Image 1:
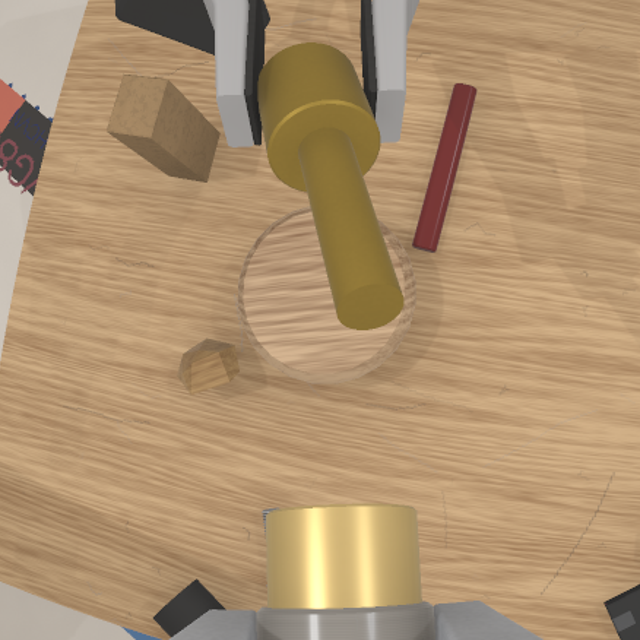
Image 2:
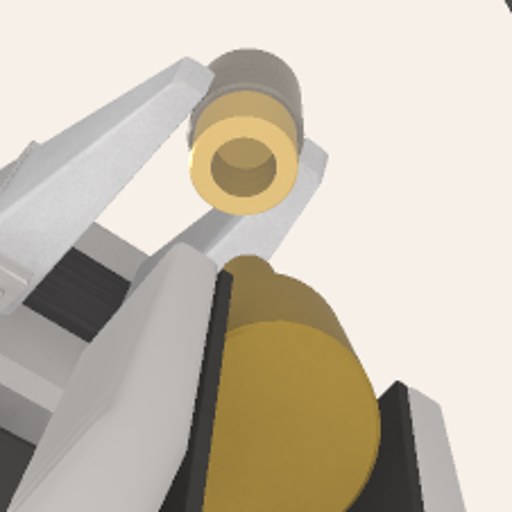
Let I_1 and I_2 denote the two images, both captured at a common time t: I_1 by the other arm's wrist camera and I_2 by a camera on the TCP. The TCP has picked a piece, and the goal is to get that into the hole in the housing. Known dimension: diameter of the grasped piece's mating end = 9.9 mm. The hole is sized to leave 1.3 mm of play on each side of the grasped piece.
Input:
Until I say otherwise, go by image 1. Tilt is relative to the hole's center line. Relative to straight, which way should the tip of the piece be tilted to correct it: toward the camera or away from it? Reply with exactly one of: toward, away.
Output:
away
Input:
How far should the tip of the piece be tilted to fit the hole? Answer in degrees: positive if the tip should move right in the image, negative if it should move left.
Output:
-10°
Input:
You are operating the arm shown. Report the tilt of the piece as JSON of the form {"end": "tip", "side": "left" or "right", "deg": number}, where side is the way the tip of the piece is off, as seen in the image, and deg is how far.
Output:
{"end": "tip", "side": "right", "deg": 10}
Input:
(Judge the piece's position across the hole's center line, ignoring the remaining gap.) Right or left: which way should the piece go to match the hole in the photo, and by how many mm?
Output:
Left, 5.3 mm
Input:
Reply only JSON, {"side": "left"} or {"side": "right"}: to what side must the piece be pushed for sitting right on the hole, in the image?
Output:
{"side": "left"}
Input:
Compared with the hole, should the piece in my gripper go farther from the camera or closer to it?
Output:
It should go farther from the camera.
